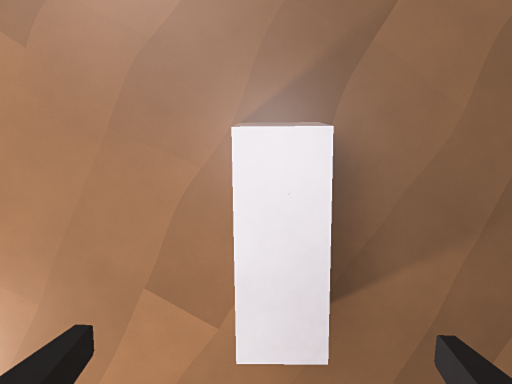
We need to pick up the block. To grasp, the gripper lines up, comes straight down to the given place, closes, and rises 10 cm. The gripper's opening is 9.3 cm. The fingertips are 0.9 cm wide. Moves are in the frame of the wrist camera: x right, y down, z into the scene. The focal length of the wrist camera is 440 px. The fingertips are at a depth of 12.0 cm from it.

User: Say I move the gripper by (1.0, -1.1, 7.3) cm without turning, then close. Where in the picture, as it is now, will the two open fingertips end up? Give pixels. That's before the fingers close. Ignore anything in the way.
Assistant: (177, 257) and (390, 263)

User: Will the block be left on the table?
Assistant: Yes.

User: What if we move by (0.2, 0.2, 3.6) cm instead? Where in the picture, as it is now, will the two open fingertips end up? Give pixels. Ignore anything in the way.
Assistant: (137, 310) and (400, 317)

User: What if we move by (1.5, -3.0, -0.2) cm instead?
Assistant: (145, 230) and (492, 239)

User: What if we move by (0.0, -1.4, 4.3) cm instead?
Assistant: (136, 262) and (387, 269)

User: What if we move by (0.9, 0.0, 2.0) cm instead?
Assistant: (145, 317) and (438, 325)

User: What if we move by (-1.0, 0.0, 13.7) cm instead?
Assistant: (162, 260) and (321, 264)
